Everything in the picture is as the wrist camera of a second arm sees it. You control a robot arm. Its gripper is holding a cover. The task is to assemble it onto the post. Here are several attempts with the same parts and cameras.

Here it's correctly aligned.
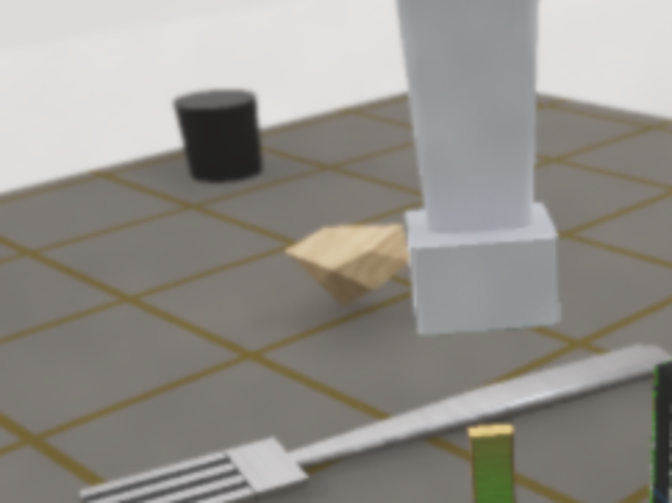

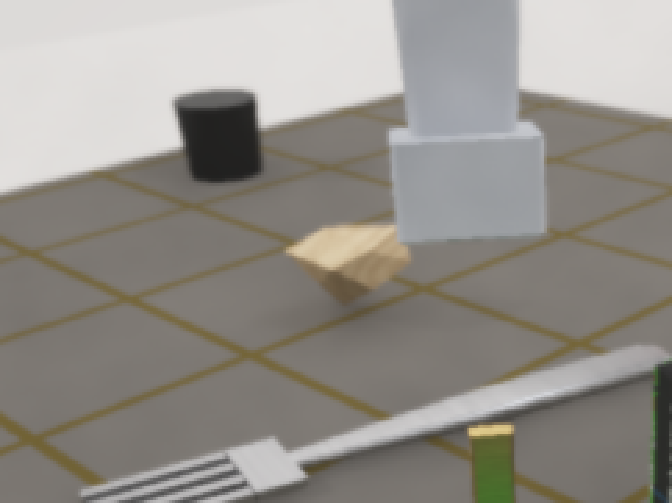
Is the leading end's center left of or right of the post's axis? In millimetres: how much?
1 mm left

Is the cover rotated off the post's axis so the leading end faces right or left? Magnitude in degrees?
0.0 degrees

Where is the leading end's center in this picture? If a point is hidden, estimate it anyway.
(469, 229)

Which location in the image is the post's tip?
(490, 430)

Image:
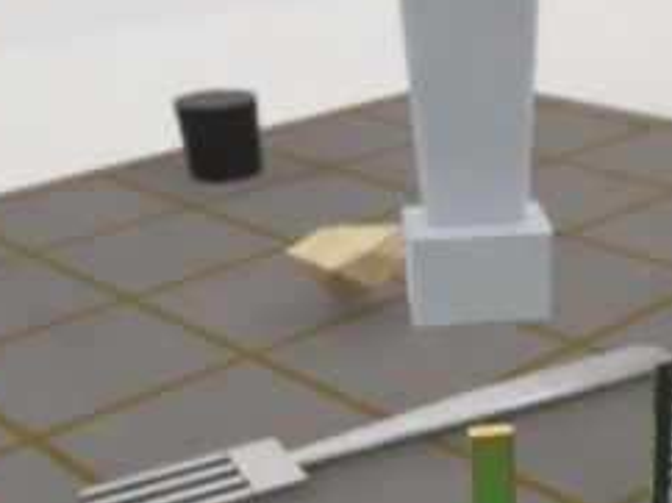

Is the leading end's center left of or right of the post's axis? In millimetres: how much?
1 mm left

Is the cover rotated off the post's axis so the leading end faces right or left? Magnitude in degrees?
1.4 degrees left

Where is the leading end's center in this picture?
(478, 305)

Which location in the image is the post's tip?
(490, 430)

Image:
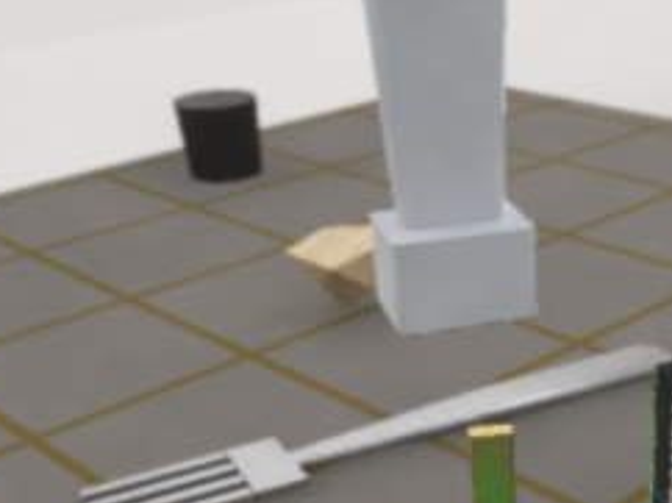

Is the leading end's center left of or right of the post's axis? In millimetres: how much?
3 mm left

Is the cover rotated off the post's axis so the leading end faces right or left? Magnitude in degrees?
0.1 degrees right

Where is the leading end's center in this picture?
(456, 308)

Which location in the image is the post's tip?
(490, 430)

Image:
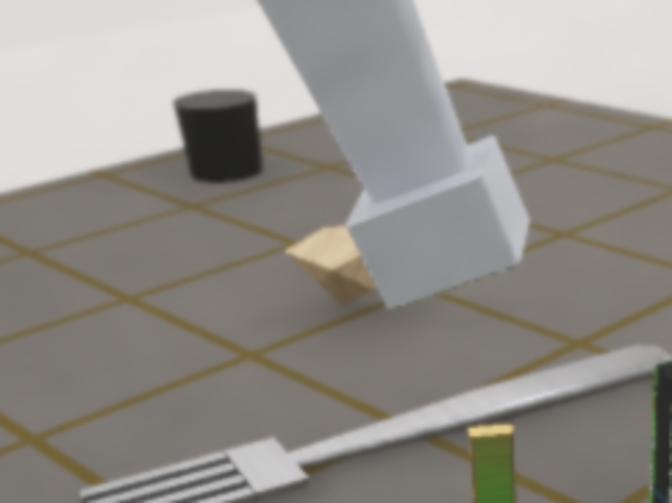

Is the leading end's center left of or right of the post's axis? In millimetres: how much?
3 mm left

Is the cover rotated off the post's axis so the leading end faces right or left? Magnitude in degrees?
20.5 degrees right

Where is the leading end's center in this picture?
(460, 264)

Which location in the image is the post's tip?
(490, 430)

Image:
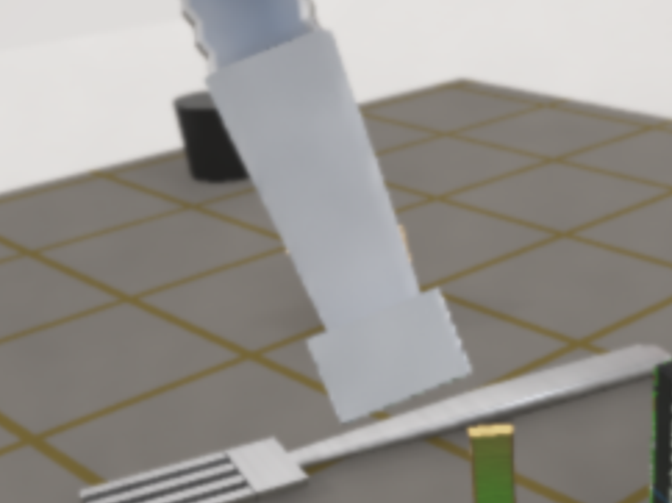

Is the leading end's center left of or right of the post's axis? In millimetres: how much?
10 mm left

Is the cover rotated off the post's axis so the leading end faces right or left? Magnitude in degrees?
18.1 degrees right

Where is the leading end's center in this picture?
(409, 397)

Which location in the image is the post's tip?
(490, 430)

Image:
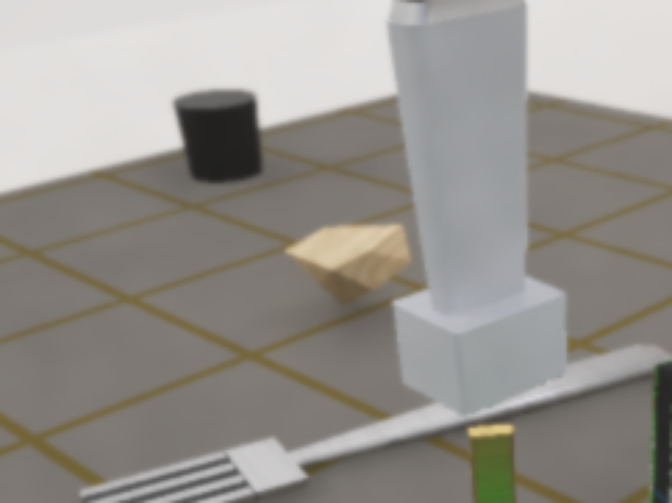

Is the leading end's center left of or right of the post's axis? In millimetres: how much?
0 mm

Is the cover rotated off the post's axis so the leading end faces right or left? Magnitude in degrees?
0.9 degrees right

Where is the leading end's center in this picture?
(484, 378)

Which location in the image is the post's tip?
(490, 430)

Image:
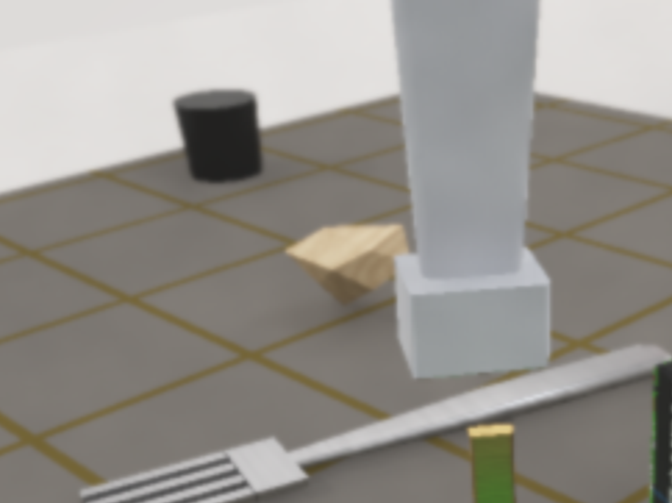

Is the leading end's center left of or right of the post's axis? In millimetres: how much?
2 mm left

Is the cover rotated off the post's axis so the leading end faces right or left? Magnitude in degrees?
2.2 degrees left

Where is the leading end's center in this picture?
(472, 352)

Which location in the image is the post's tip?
(490, 430)
